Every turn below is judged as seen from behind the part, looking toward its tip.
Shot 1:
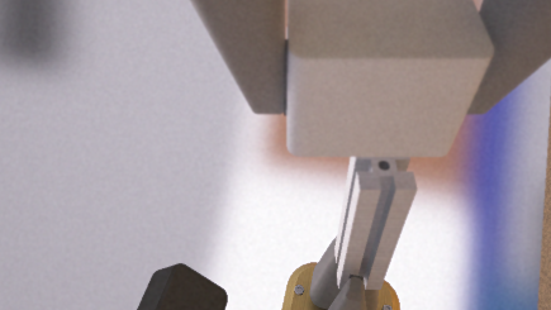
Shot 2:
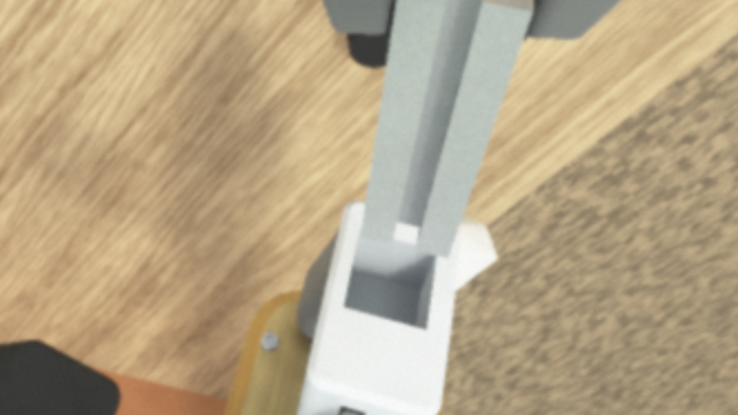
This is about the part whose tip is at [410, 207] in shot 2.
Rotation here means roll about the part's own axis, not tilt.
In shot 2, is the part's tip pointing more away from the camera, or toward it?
away

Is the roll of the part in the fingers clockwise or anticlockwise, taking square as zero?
clockwise

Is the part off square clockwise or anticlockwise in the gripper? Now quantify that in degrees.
12.9 degrees clockwise
